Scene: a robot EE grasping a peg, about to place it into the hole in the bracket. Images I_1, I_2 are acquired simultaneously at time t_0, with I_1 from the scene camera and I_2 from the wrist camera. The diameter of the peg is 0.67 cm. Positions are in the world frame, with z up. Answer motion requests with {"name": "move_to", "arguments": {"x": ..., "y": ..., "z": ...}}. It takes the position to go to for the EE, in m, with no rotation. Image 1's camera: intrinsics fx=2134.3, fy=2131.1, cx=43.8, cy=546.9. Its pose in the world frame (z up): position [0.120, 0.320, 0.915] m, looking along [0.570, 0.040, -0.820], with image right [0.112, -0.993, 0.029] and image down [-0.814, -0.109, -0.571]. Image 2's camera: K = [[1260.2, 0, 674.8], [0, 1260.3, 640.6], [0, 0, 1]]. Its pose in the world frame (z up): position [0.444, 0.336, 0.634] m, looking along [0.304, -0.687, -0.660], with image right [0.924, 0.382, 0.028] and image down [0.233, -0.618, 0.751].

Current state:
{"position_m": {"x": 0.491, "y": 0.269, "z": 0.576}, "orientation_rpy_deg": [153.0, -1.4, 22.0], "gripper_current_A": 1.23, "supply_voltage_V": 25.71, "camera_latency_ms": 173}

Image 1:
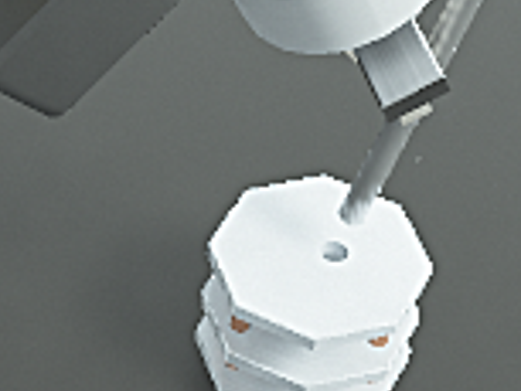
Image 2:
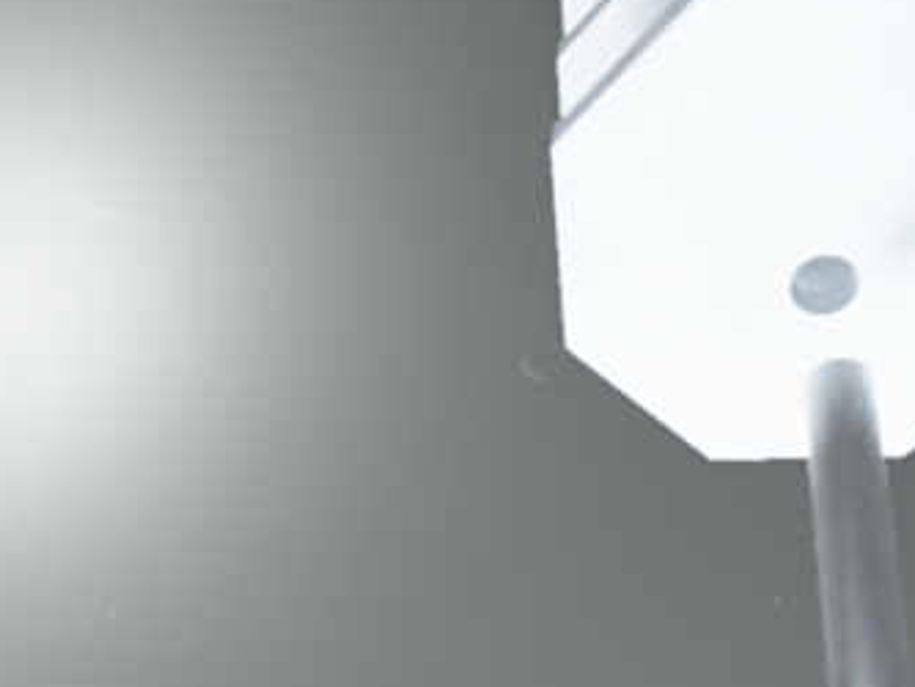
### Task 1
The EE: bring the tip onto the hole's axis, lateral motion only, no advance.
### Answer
{"name": "move_to", "arguments": {"x": 0.490, "y": 0.271, "z": 0.576}}
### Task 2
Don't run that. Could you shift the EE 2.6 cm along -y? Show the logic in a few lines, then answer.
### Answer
Now at {"x": 0.491, "y": 0.269, "z": 0.576}
Move by {"x": 0.000, "y": -0.026, "z": 0.000}
x: 0.491 + 0.000 = 0.491
y: 0.269 - 0.026 = 0.243
z: 0.576 + 0.000 = 0.576
=> {"name": "move_to", "arguments": {"x": 0.491, "y": 0.243, "z": 0.576}}
